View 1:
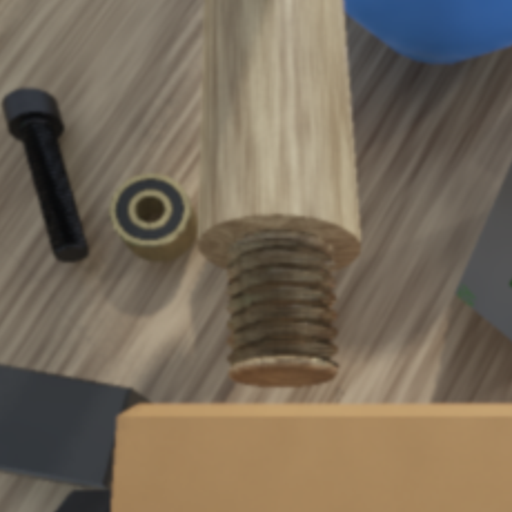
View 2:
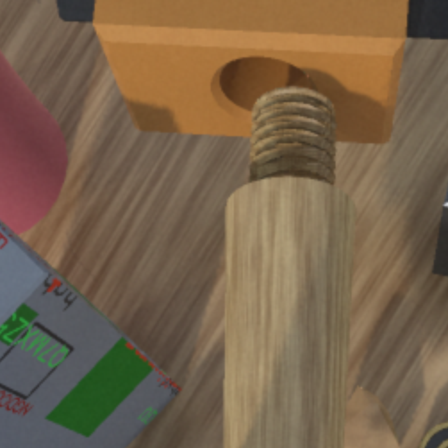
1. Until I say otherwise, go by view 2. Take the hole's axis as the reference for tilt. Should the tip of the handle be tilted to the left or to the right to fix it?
The tip should be tilted to the right.
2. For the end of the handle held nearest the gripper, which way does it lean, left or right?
right
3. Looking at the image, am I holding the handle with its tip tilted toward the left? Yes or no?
Yes
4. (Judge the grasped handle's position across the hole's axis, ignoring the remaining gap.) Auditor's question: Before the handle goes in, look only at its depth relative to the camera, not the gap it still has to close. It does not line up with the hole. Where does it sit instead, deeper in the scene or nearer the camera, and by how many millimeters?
Nearer the camera, 4 mm
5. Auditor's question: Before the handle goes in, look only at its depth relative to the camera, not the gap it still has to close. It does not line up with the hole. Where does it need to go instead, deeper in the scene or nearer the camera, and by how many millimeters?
Deeper in the scene, 4 mm
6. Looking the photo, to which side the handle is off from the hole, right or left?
Right
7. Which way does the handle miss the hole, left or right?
right
